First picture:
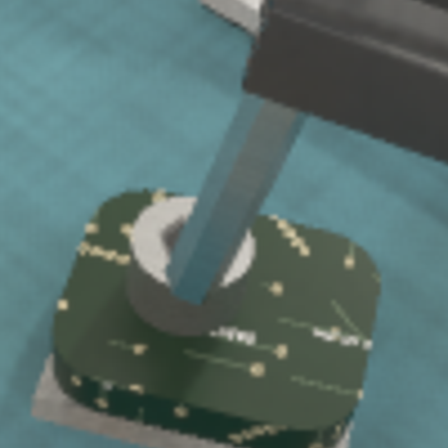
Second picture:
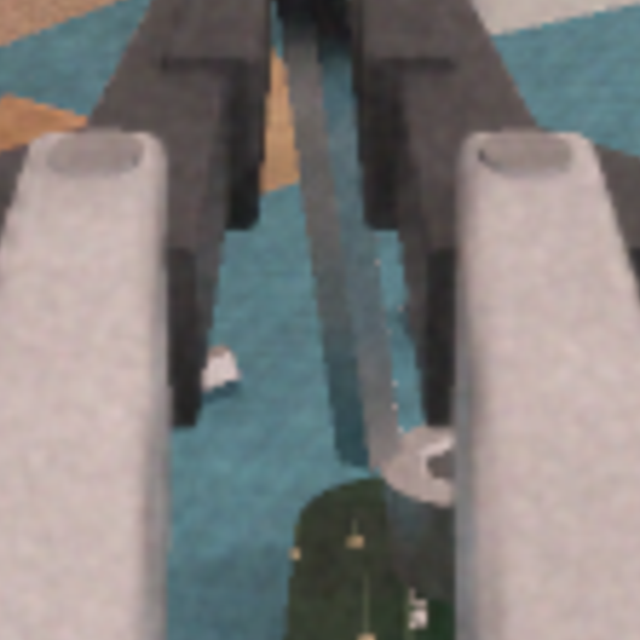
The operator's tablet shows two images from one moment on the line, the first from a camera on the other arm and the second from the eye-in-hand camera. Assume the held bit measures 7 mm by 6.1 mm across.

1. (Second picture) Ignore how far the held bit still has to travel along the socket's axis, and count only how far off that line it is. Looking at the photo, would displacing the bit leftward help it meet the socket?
No

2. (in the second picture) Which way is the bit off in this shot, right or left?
It's off to the left.

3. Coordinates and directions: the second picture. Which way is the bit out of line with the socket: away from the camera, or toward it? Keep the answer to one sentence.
It is out of line toward the camera.

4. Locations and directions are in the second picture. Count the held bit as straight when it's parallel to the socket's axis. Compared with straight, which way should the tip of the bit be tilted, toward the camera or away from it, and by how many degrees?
Toward the camera, 10.5°

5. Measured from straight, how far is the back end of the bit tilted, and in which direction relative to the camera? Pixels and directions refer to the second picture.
10.5°, toward the camera
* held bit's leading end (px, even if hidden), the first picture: [190, 282]
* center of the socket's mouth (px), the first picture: [192, 241]
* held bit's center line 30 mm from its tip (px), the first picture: [270, 117]
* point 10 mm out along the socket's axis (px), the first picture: [201, 187]
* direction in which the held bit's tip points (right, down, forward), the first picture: [-0.24, 0.60, 0.76]
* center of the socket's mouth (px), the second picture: [460, 458]
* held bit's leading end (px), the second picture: [369, 449]
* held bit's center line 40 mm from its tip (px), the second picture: [319, 60]
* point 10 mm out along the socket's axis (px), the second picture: [450, 357]
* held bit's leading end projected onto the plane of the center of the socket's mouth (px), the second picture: [372, 473]
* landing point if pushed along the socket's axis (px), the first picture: [188, 295]

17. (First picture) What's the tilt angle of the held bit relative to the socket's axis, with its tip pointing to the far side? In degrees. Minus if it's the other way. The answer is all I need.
1.4
